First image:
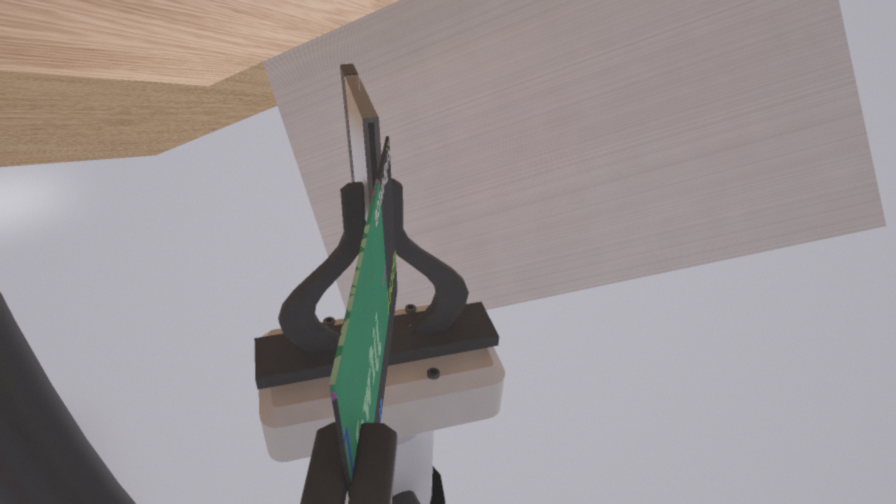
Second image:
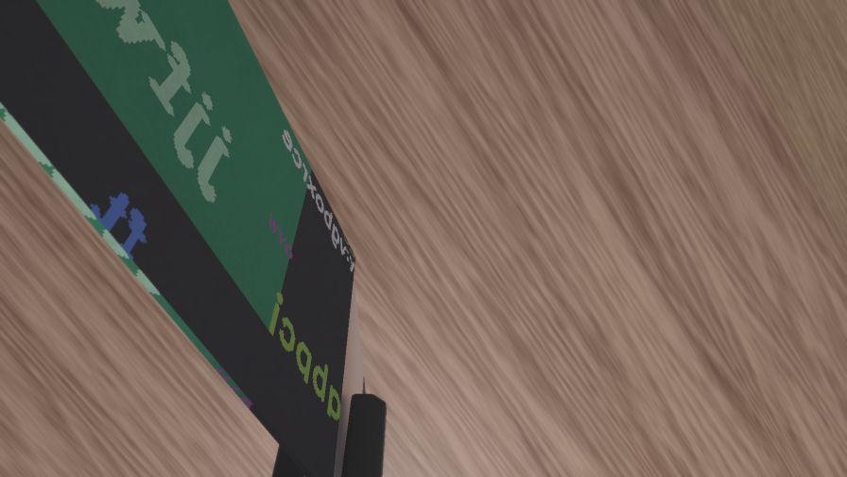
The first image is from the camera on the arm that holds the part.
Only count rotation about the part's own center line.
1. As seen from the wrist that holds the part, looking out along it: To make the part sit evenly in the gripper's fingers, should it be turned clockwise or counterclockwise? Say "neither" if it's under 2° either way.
neither
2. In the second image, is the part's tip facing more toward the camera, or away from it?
Away
